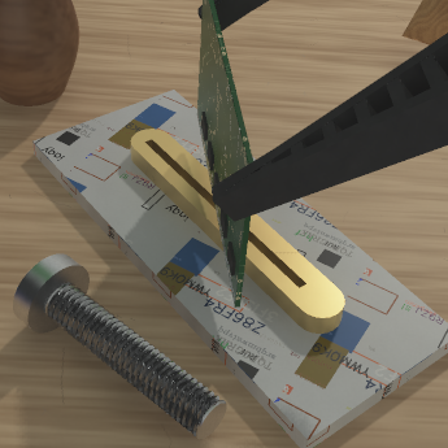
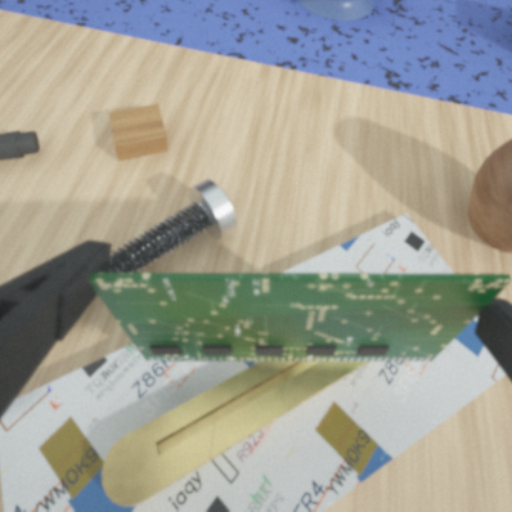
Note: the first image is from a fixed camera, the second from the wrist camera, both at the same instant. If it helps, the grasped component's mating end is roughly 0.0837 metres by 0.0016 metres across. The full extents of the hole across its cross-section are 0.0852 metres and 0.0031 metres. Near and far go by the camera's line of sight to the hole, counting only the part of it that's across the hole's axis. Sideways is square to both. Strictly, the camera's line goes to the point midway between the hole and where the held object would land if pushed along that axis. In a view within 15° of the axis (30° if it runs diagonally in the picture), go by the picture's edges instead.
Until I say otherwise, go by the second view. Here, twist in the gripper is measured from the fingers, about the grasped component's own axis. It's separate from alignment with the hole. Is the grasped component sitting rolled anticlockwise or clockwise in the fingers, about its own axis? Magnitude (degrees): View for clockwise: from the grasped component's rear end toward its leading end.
6 degrees anticlockwise

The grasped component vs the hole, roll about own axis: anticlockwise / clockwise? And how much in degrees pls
28 degrees clockwise

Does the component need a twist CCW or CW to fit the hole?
It needs a 28° twist CCW.

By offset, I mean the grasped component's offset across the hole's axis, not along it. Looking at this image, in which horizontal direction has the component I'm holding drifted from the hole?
To the left.

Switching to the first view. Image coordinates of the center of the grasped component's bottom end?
[216, 201]

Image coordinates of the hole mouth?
[219, 207]

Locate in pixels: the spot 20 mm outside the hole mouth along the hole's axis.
[222, 160]

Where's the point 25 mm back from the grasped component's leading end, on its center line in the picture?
[220, 146]

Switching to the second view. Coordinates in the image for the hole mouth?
[295, 369]

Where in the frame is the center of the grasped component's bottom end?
[289, 358]

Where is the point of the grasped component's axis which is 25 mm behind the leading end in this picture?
[292, 330]

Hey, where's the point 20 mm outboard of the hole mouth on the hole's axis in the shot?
[306, 350]

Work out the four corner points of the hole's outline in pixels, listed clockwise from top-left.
[157, 441], [399, 302], [404, 311], [161, 454]

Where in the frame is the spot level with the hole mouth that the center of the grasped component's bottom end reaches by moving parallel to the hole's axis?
[286, 362]

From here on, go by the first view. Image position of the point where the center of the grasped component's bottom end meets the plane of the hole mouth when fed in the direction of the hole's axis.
[215, 212]
